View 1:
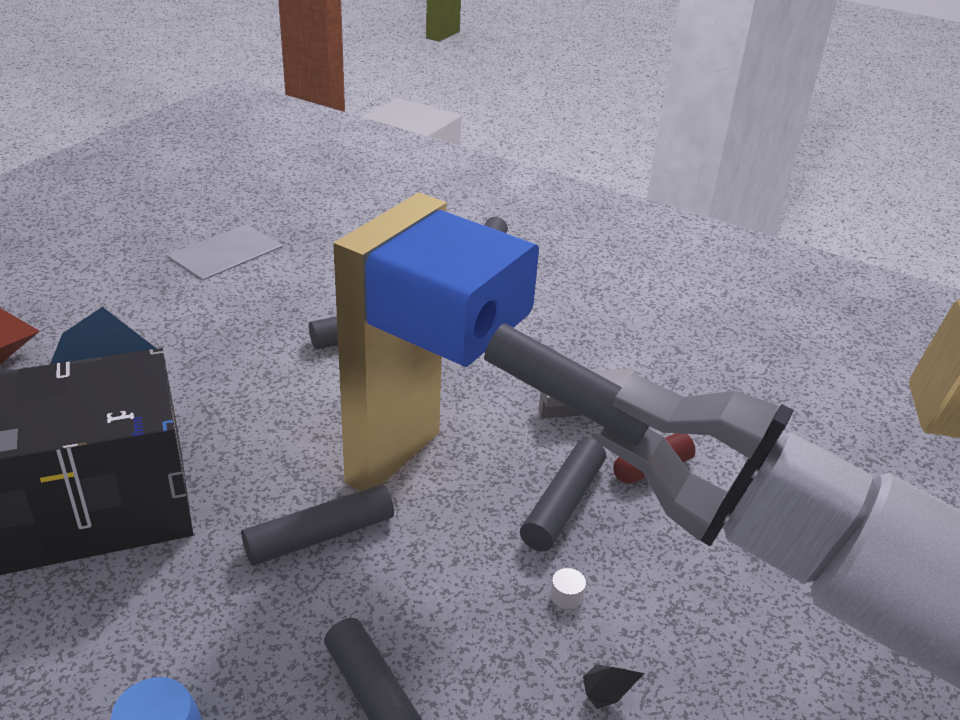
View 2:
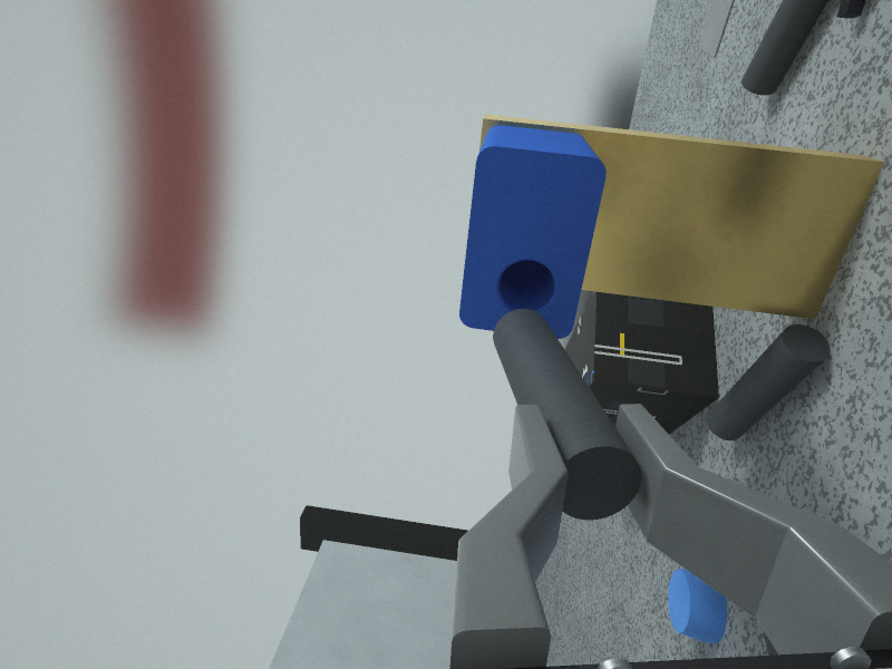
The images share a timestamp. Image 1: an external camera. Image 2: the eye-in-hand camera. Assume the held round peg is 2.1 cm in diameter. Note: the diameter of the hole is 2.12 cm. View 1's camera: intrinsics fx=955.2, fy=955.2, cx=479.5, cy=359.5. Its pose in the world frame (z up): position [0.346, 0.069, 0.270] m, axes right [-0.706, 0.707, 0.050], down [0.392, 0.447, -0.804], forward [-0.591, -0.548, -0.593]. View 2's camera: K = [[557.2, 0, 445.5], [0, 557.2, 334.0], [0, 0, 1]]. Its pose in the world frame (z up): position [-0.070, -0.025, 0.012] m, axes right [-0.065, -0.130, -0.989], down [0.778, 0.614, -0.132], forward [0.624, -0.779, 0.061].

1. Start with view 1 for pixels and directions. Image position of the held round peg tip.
(495, 342)
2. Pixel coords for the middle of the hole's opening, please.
(486, 320)
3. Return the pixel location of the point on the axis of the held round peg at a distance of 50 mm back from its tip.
(583, 390)
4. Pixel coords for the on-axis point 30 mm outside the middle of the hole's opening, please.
(536, 341)
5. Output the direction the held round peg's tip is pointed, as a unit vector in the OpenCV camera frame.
[-0.84, -0.47, 0.25]
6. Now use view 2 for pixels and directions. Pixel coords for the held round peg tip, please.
(521, 335)
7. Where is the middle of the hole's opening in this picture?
(526, 287)
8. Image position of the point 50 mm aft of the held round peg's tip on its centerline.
(556, 405)
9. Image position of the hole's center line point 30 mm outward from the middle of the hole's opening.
(528, 321)
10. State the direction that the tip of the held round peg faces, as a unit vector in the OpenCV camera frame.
[-0.08, -0.40, 0.91]
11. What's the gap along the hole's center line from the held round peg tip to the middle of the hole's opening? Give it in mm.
14.1 mm
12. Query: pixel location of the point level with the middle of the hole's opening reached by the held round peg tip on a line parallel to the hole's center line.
(520, 318)
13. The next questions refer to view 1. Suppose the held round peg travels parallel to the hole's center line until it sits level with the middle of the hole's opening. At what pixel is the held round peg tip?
(471, 332)
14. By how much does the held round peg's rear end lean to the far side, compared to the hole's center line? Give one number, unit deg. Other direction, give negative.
10.1
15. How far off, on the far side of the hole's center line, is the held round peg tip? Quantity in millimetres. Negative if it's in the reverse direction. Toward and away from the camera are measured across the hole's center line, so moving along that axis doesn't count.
-10.6
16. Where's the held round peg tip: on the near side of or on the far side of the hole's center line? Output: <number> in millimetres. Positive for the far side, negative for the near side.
-10.6
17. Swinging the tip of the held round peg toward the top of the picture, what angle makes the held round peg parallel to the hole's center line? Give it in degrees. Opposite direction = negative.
-6.0
